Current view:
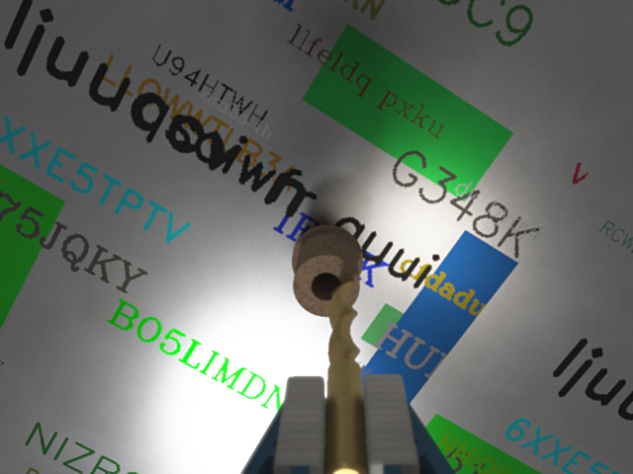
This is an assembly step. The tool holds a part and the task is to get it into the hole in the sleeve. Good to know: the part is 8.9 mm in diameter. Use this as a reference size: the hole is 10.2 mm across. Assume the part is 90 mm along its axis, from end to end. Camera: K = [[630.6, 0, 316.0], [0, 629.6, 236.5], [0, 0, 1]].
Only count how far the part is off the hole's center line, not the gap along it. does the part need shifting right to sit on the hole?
no

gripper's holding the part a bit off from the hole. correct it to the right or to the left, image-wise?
to the left

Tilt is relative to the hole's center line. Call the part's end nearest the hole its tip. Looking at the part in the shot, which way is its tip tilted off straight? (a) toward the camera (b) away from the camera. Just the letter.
a

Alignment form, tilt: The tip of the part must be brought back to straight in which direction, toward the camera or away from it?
The tip must be brought back 2° away from the camera.
